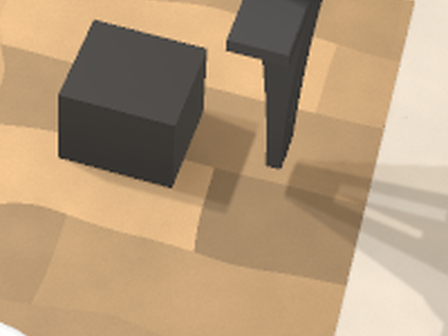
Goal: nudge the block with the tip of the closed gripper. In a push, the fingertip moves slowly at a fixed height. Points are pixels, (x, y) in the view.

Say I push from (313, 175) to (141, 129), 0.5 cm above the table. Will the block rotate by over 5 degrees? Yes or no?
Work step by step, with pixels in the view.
In the view, it goes mostly left.
The center of mass is at (132, 103). Projected to the push's height, it's at (132, 125).
The push's line passes through the center of mass.
Pushing left, through the center of mass, slides it with almost no turn.
Answer: No
